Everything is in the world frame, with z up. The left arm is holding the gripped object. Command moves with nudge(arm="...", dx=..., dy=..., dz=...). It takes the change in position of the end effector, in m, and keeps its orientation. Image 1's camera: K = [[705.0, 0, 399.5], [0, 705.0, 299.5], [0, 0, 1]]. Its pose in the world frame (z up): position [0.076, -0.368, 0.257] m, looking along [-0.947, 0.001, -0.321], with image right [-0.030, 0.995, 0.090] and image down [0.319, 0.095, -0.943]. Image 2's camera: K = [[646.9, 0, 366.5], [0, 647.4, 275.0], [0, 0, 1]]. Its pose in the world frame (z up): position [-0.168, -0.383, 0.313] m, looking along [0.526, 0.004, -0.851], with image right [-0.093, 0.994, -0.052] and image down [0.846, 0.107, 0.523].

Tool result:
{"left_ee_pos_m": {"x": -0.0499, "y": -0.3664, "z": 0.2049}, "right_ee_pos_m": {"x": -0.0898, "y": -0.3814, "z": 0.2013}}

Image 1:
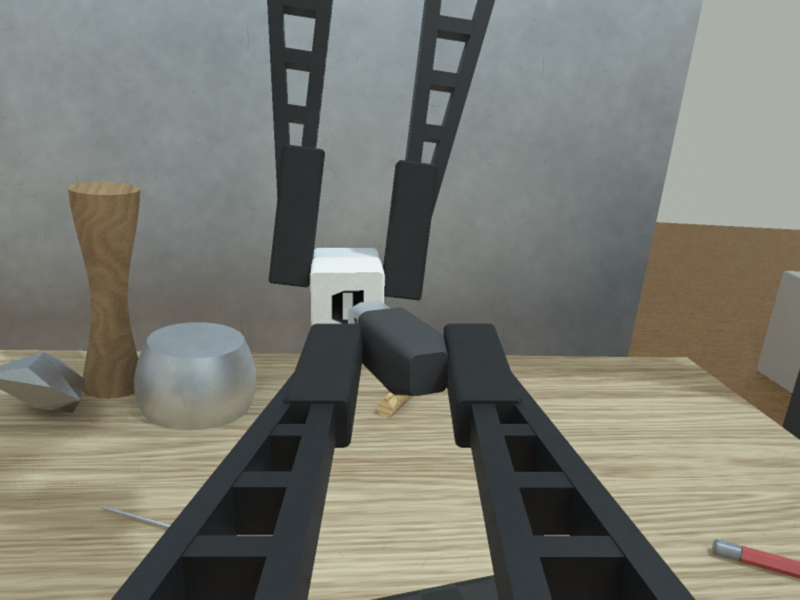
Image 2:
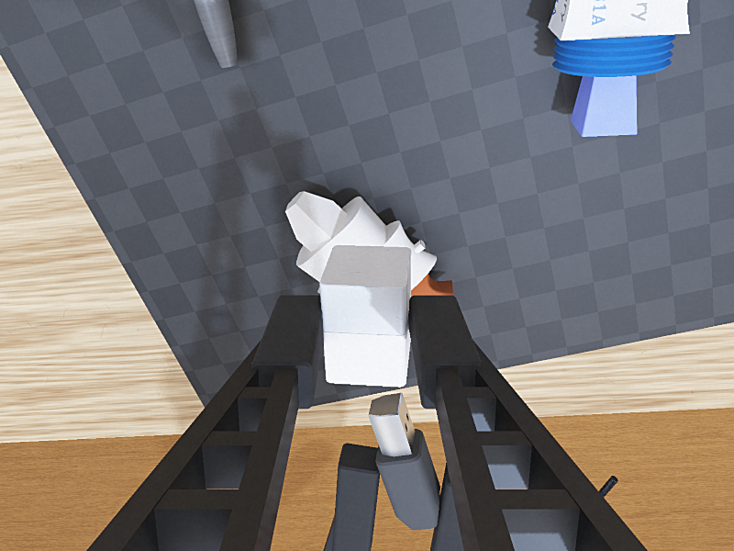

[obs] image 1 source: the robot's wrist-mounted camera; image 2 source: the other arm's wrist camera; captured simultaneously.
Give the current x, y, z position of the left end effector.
{"x": -0.0499, "y": -0.3664, "z": 0.2049}
